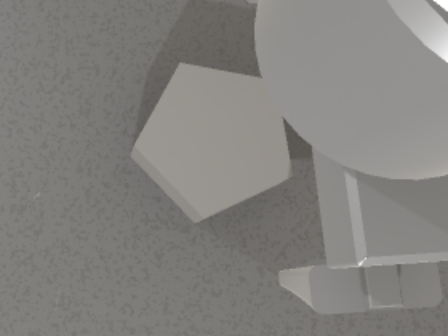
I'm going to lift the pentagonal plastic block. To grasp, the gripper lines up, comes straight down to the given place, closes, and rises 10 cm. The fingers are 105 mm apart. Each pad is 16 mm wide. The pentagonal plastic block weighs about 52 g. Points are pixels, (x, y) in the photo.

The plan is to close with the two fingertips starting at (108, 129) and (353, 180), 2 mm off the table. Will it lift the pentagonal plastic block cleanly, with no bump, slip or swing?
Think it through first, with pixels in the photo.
Way in: clear.
The fingers overlap it by 19 mm from their tips.
Width at the pads: 62 mm
Once gripped, the pads press on it about 5° from head-on.
Weight: about 52 g
Center of mass: (212, 141), 2 mm horizontally from the middle of where it's gripped
The pads can hold that.
Answer: Yes
